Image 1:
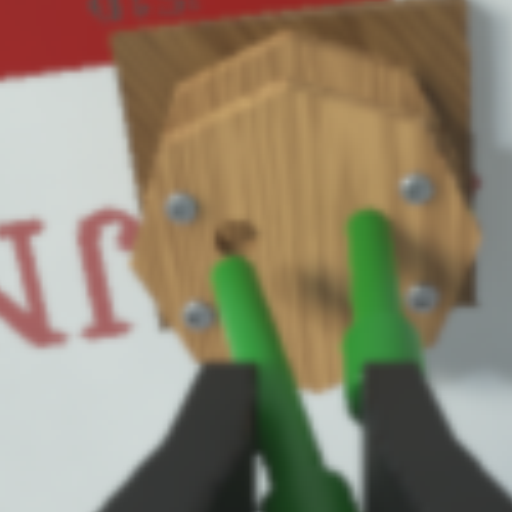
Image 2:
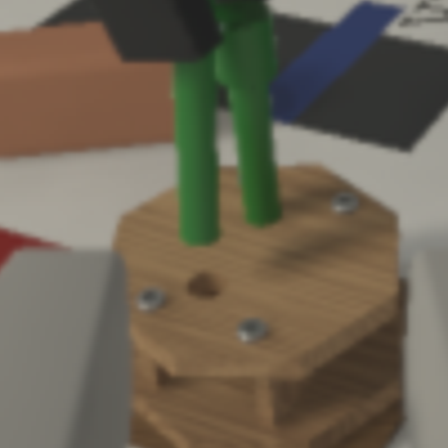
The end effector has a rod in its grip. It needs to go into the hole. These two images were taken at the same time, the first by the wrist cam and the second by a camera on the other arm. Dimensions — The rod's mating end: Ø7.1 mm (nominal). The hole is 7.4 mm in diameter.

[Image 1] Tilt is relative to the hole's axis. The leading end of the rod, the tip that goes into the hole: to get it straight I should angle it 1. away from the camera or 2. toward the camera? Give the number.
2
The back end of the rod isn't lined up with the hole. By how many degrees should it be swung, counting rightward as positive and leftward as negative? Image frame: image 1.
-11°
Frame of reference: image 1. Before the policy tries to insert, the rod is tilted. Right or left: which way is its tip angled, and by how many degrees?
Left, 11 degrees
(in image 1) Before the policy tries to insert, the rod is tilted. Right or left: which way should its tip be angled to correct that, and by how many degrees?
Right, 11 degrees
